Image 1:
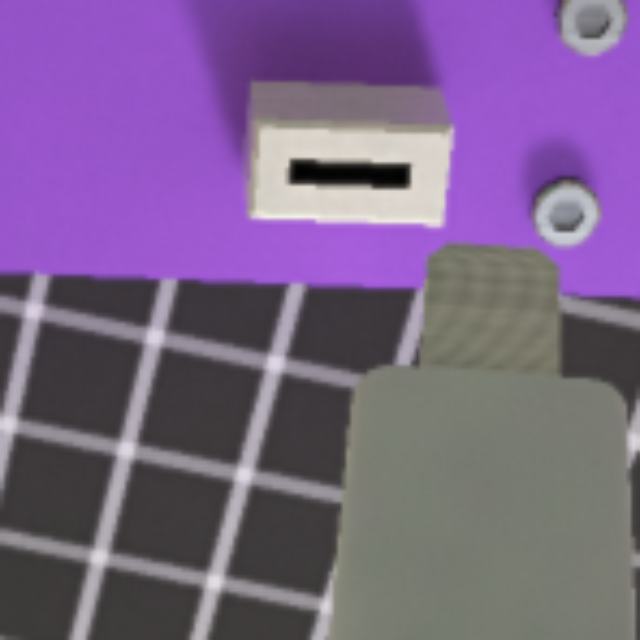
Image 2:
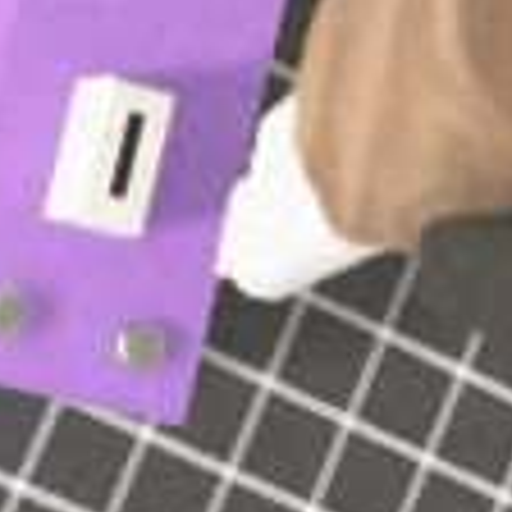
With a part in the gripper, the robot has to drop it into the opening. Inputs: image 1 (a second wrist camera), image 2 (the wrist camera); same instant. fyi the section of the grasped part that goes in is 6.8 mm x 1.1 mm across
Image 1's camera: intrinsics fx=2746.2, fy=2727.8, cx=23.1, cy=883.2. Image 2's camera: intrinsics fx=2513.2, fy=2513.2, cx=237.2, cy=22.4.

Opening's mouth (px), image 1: x=349, y=174
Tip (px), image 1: x=492, y=251
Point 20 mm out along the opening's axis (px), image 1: x=372, y=287
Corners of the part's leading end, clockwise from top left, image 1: x=448, y=242, x=538, y=248, x=536, y=261, x=447, y=254
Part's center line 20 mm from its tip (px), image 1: x=486, y=459
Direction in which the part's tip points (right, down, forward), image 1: [0.14, -0.66, 0.74]
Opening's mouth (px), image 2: x=127, y=154
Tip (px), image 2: x=228, y=235
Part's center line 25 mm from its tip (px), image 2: x=313, y=181
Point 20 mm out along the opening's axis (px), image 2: x=215, y=147
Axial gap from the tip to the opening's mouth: 21 mm
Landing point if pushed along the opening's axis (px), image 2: x=136, y=234
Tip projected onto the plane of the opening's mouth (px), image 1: x=455, y=138
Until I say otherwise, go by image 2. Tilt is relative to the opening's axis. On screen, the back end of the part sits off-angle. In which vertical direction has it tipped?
Up
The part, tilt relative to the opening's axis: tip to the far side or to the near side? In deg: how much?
8 degrees to the far side
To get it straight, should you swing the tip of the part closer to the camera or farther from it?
closer
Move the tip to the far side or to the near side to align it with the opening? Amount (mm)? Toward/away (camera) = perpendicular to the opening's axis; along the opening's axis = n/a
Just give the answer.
1 mm to the near side
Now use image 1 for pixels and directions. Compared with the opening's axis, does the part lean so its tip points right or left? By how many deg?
9 degrees right
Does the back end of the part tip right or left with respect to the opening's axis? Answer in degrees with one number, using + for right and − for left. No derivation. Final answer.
-9
